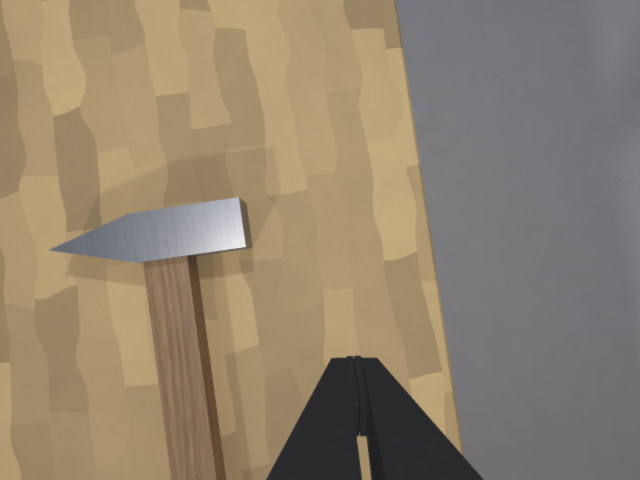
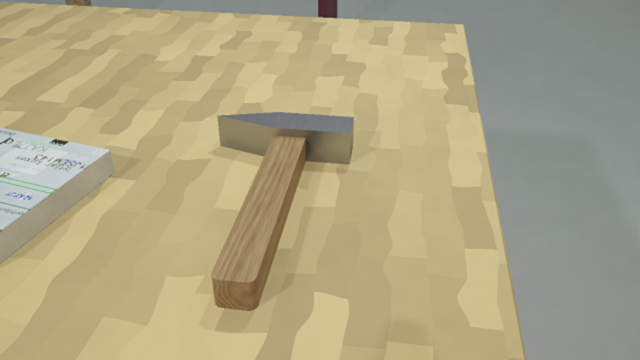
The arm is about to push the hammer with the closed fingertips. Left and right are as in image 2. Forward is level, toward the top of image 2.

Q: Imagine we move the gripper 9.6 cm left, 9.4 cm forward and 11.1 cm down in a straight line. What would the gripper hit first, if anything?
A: Nothing
